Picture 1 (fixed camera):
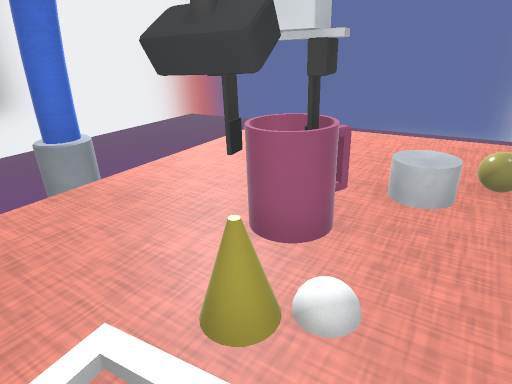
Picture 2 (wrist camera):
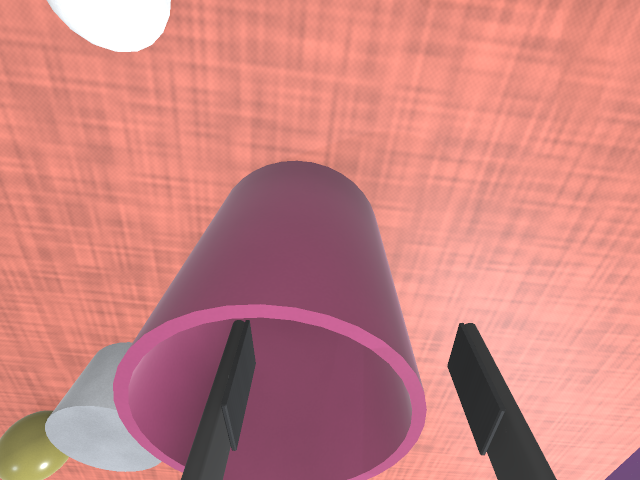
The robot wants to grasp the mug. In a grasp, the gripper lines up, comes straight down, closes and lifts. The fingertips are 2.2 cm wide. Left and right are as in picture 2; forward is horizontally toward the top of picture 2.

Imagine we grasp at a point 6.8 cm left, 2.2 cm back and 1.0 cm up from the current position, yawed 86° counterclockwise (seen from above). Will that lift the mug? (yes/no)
no
